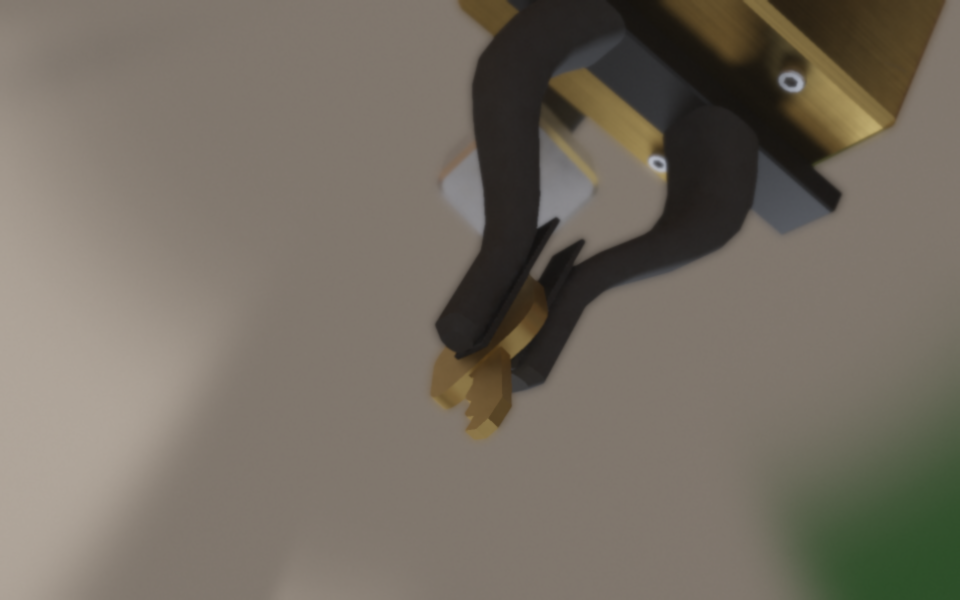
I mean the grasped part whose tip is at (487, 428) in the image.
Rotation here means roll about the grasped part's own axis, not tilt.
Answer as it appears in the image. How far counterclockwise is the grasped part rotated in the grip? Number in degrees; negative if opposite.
-6
